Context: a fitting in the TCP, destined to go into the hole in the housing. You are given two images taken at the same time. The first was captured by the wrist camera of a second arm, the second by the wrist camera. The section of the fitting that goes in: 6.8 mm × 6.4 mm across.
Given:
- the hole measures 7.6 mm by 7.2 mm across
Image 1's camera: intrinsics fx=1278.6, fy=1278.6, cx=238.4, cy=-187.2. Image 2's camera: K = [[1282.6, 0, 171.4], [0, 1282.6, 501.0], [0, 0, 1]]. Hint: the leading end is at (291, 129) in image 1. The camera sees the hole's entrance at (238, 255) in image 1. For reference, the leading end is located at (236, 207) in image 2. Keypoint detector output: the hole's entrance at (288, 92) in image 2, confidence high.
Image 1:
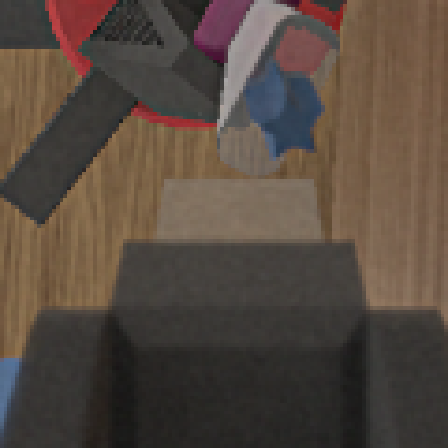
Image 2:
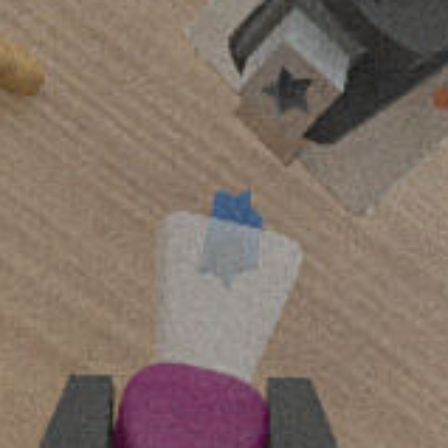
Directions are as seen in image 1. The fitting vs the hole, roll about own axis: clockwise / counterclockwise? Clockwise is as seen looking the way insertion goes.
counterclockwise
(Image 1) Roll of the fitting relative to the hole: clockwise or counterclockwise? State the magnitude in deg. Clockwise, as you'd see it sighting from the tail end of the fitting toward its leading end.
counterclockwise, 28.2°
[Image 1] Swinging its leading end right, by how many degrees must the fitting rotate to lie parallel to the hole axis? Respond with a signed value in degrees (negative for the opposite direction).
-4.0
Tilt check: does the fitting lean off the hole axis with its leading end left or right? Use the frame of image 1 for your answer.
right
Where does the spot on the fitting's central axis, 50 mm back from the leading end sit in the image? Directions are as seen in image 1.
(248, 16)
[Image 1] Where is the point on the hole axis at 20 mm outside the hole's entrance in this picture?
(238, 158)
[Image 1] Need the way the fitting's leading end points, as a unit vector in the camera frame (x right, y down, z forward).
[0.07, 0.05, -1.00]
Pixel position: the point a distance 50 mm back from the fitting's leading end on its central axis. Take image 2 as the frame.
(189, 440)
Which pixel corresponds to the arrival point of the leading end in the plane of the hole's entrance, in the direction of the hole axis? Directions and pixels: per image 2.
(265, 116)
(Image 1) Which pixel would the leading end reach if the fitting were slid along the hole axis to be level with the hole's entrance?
(307, 253)
